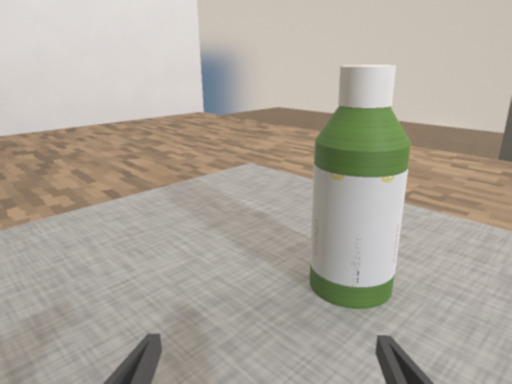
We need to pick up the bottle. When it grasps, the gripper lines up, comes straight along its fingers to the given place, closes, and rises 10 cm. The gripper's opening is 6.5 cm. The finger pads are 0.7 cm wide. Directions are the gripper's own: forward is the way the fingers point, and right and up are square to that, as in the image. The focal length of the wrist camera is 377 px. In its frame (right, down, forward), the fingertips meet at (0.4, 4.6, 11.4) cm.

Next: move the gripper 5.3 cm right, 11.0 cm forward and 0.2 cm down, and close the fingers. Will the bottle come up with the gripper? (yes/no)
yes

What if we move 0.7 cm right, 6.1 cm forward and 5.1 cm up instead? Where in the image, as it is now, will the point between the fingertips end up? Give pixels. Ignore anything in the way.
(284, 135)
